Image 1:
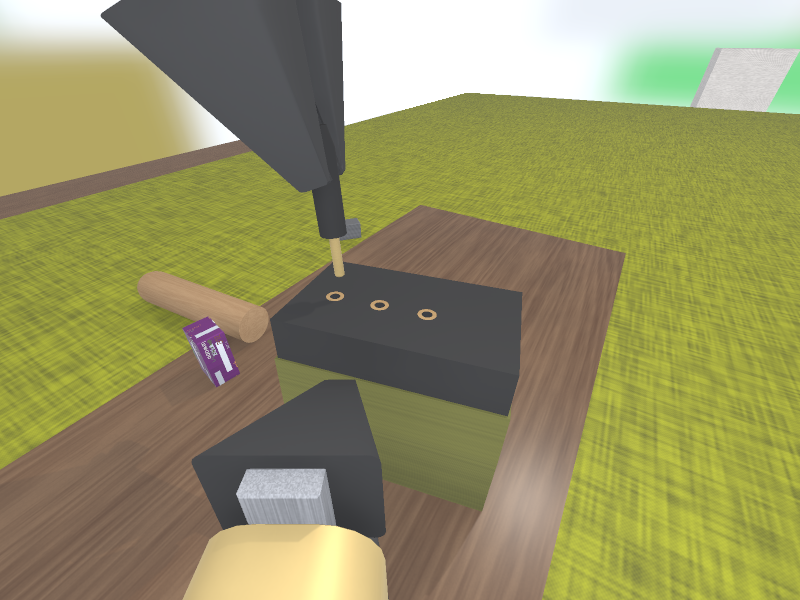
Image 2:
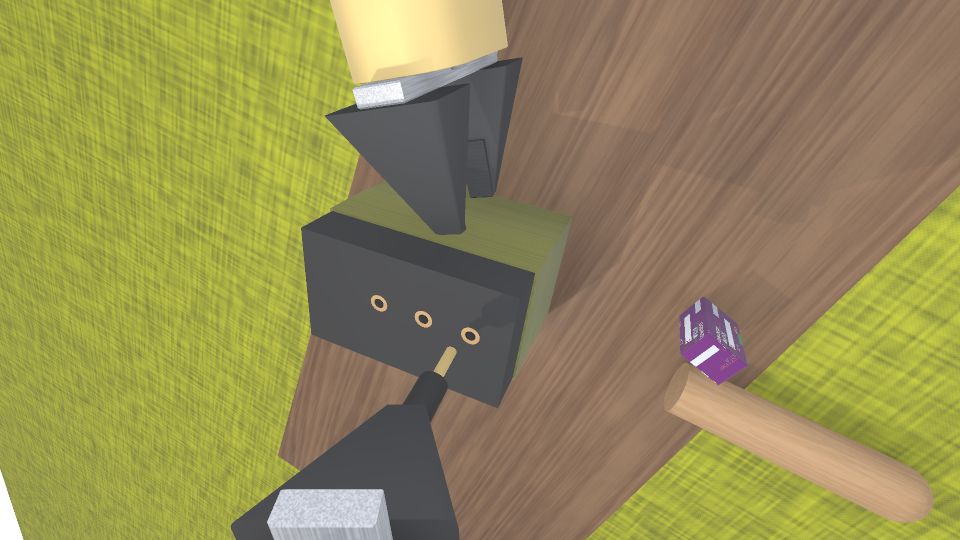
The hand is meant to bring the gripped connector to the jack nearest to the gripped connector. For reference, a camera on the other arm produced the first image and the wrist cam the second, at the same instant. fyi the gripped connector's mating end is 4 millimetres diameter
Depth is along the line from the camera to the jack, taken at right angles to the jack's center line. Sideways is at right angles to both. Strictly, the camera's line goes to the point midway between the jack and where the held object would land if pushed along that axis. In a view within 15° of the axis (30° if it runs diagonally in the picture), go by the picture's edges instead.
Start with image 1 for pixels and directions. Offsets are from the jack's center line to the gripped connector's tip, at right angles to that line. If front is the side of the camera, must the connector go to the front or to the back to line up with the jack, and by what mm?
To the back, 1 mm.
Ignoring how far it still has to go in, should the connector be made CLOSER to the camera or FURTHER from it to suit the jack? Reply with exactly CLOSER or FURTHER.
FURTHER
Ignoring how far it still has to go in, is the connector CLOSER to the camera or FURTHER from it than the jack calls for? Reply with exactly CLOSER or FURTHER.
CLOSER
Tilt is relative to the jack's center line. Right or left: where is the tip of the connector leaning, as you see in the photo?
right
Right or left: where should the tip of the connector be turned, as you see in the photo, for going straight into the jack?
left
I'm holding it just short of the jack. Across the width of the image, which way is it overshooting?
To the right.
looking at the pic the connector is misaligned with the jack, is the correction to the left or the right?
to the left
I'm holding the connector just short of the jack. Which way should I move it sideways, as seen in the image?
Left.
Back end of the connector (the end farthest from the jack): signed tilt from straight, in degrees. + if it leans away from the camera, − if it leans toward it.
2.0°
